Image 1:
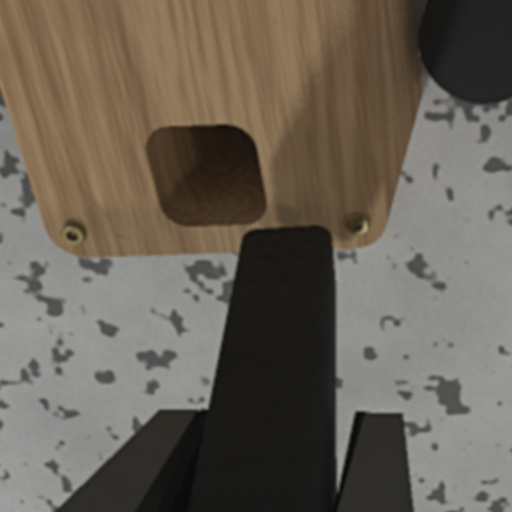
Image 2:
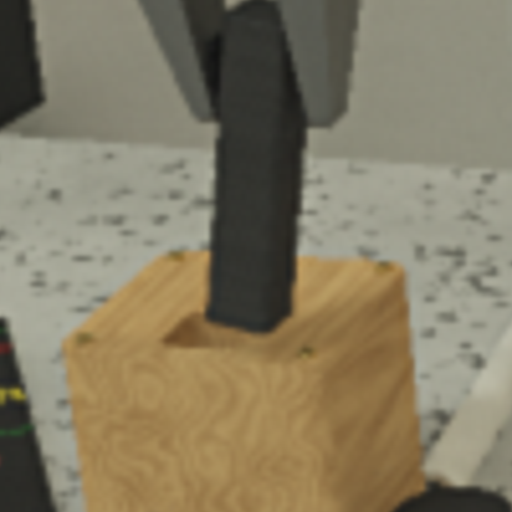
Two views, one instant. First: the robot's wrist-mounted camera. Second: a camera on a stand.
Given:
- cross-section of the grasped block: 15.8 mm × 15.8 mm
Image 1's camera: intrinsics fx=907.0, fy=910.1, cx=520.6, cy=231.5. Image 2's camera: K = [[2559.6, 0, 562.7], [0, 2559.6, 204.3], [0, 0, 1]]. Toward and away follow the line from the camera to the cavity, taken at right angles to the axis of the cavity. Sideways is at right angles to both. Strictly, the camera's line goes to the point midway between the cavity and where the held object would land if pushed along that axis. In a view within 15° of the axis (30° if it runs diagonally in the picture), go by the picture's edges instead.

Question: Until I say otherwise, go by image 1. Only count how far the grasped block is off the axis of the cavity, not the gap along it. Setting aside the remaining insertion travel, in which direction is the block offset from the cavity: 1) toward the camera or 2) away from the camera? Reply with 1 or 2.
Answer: 2

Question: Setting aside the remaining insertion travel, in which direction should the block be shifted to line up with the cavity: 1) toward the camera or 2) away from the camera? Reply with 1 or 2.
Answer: 1

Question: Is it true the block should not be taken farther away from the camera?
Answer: Yes

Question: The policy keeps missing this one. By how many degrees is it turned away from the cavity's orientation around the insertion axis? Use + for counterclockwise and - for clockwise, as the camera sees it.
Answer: -3.5°

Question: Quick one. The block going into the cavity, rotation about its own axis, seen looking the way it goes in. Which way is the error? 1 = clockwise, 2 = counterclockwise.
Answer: 1

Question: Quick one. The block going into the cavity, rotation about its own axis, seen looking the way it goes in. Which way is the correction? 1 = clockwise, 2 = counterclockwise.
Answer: 2

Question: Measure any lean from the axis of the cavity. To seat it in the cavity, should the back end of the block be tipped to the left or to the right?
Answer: left

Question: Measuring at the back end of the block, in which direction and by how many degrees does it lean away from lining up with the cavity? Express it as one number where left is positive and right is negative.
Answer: -8.1°

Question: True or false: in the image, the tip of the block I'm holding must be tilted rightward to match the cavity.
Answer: True

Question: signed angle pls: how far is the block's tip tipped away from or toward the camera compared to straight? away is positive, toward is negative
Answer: +6.1°

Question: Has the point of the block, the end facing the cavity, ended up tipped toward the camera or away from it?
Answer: Away from it

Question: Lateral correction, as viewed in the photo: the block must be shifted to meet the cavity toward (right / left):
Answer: Left

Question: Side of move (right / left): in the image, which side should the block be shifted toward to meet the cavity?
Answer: Left
